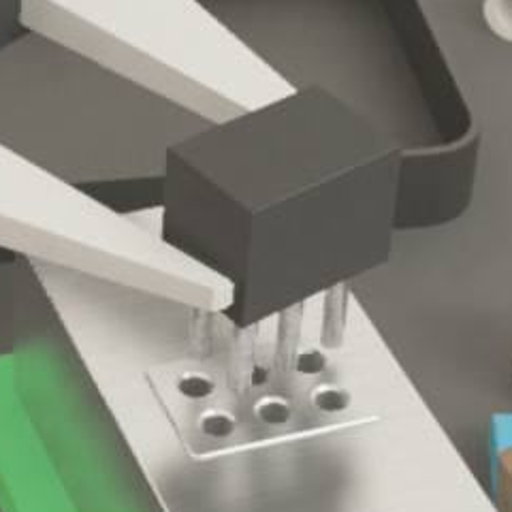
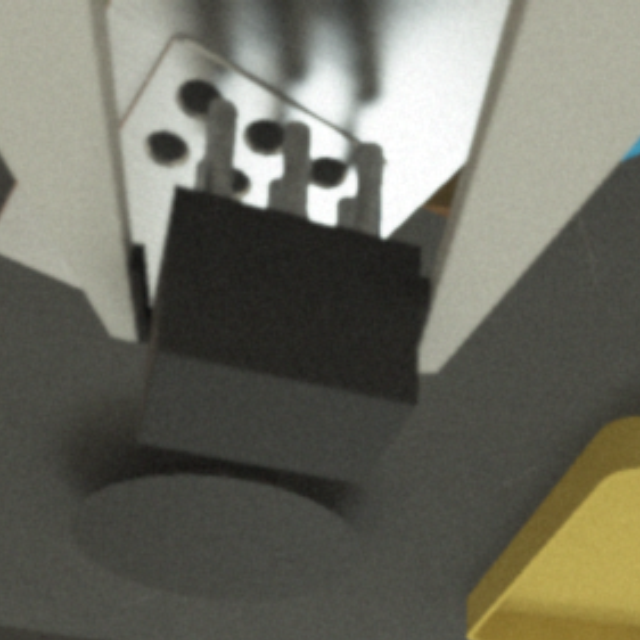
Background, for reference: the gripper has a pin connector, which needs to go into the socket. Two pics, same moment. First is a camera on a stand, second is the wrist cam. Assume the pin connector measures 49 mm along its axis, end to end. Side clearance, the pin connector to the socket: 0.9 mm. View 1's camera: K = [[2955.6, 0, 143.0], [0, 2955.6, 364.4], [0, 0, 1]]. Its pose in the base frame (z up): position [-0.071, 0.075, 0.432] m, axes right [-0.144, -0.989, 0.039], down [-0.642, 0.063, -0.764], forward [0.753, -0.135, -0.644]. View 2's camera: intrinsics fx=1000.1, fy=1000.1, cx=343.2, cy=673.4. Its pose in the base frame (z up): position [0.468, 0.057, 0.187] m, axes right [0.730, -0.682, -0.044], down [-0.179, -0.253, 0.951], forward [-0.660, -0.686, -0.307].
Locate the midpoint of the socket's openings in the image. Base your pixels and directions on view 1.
[262, 391]
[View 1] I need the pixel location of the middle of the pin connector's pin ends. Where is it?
[266, 348]
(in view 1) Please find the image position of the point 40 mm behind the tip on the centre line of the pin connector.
[281, 186]
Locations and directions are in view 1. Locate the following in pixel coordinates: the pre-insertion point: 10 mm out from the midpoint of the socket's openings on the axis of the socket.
[266, 352]
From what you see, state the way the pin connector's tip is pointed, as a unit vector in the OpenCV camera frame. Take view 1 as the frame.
[-0.05, 0.77, 0.64]
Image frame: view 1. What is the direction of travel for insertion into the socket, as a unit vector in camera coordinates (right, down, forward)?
[-0.04, 0.76, 0.64]
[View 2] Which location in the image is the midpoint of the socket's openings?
[247, 161]
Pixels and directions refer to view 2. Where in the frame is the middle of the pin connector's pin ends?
[289, 160]
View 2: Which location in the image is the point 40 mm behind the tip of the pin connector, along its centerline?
[274, 370]
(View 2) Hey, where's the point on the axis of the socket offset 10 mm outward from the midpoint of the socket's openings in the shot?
[243, 209]
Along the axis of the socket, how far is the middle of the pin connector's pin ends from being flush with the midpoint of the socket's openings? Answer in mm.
3.8 mm
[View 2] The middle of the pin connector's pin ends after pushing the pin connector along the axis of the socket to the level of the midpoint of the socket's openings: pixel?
[290, 141]
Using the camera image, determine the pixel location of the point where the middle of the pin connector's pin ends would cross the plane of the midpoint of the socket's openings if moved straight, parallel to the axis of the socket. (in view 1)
[264, 362]
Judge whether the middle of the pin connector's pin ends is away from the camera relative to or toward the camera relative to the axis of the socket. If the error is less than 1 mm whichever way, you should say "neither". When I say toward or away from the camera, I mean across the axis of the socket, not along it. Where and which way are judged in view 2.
Toward
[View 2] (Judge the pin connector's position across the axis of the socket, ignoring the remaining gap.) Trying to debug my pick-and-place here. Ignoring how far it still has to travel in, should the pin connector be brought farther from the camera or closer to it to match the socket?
Farther
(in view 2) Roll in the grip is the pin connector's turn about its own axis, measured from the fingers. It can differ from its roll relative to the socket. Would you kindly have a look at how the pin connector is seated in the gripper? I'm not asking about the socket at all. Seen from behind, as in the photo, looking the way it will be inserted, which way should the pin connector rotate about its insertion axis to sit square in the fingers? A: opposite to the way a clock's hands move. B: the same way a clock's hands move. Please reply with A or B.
A
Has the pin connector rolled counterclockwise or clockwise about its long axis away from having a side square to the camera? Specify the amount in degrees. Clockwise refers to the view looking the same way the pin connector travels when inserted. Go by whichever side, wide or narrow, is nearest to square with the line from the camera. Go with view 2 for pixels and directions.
Clockwise, 11°
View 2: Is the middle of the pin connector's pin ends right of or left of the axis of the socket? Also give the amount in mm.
Right, 6.9 mm
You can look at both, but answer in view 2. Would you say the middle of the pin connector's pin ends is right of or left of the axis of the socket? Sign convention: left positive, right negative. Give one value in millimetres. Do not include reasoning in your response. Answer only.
-6.9
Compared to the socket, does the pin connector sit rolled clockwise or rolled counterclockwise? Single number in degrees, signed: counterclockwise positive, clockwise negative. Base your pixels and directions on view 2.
18
